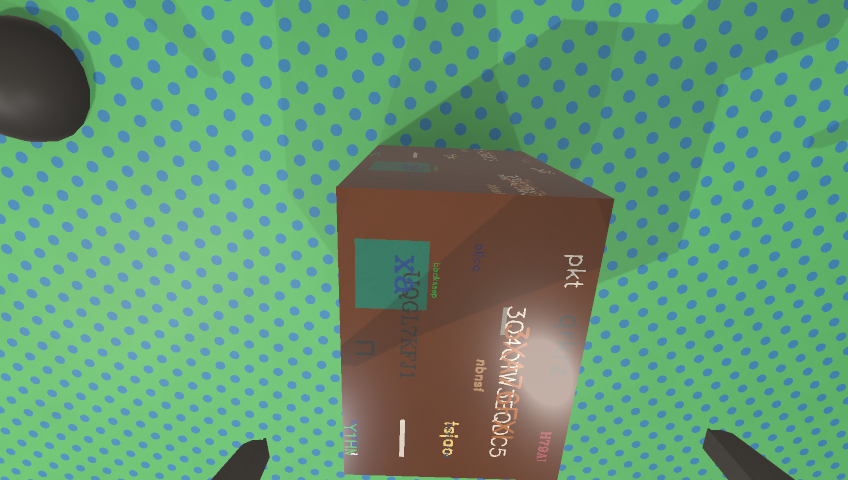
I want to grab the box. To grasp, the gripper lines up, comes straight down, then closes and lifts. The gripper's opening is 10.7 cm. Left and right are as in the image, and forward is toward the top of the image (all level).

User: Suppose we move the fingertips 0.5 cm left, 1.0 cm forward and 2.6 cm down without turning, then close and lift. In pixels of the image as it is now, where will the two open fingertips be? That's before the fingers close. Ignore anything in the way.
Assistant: (278, 350) and (638, 342)

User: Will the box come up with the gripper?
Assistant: Yes
